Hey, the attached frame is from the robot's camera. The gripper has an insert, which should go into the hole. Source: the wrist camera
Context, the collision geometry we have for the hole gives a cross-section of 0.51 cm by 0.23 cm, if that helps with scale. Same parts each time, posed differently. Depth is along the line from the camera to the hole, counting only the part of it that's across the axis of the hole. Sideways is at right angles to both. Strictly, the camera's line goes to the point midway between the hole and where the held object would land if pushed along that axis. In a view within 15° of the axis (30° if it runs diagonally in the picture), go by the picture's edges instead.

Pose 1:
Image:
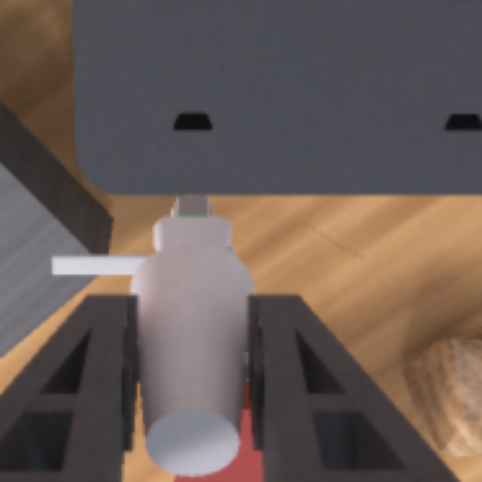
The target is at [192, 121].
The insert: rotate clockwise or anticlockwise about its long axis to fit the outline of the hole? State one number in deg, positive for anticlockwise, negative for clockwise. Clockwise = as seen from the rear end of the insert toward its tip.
0
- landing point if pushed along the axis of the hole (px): [192, 121]

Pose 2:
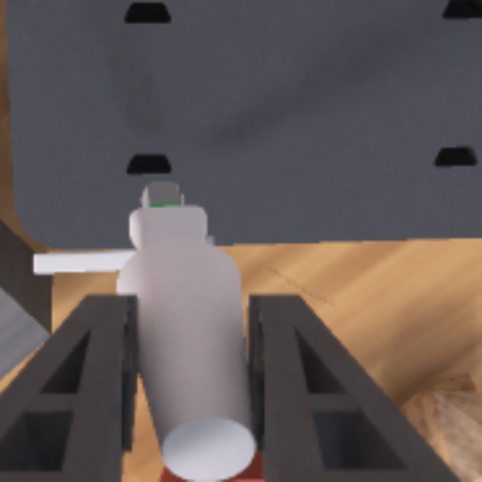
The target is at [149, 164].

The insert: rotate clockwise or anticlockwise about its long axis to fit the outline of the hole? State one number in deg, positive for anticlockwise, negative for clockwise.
-1
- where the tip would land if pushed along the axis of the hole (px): [158, 172]

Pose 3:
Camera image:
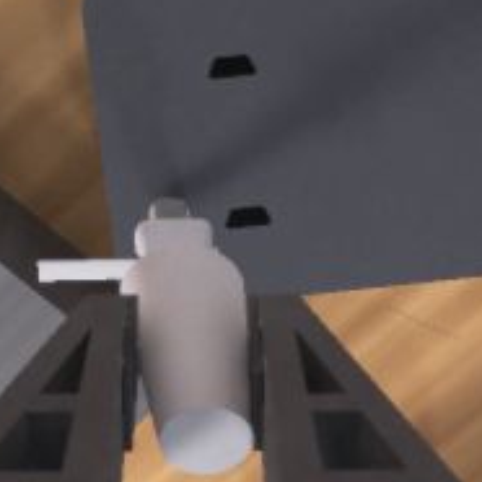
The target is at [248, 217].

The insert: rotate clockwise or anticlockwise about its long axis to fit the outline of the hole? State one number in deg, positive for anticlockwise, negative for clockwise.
7
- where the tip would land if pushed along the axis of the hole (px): [168, 201]

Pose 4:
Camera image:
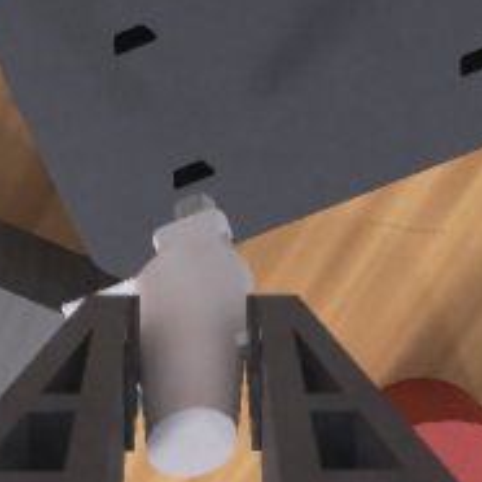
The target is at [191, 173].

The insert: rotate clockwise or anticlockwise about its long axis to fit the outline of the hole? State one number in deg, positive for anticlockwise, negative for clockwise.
0
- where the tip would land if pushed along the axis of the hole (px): [192, 174]

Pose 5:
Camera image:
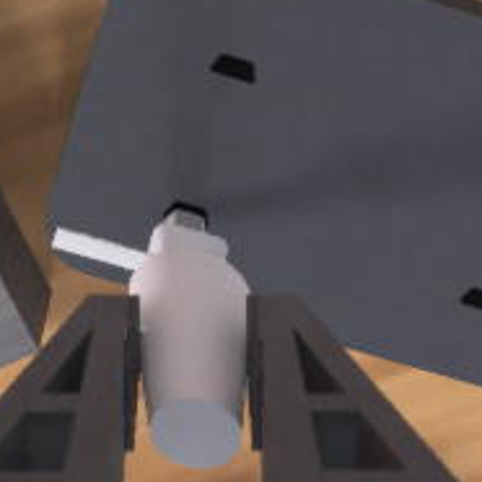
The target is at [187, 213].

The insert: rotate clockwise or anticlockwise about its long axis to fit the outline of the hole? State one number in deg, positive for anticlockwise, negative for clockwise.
0
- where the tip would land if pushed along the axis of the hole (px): [186, 214]

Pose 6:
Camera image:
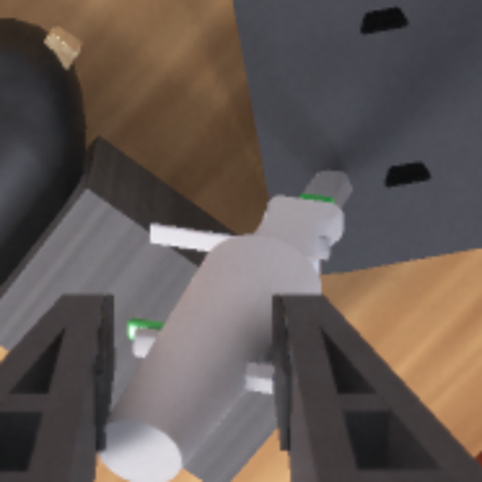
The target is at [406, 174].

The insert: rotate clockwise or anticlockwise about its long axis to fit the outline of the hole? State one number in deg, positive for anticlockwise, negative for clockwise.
11
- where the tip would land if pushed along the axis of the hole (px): [335, 173]

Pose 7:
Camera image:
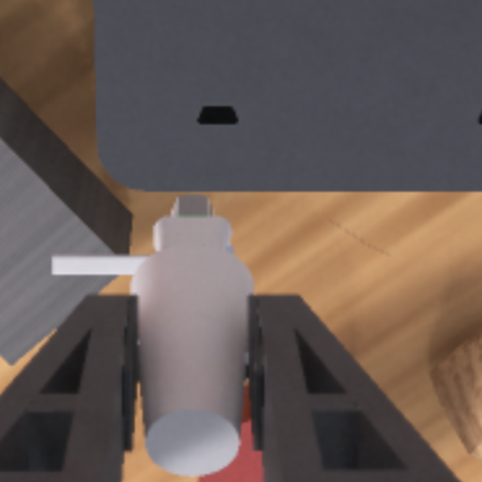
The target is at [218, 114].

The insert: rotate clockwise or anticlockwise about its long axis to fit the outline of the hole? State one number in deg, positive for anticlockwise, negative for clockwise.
0
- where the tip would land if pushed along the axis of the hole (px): [191, 135]

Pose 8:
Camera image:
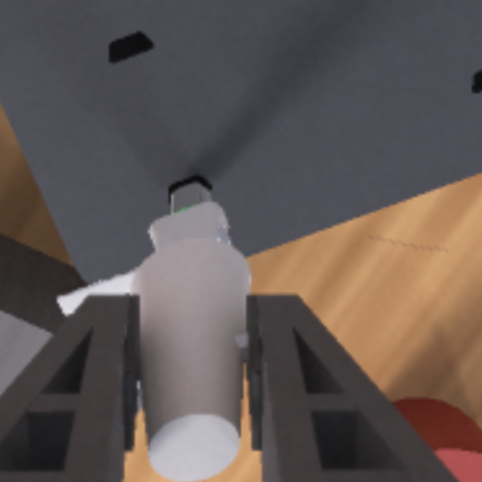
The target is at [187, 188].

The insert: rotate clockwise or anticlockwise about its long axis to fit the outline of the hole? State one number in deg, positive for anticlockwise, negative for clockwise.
0
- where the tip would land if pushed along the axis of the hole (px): [188, 189]
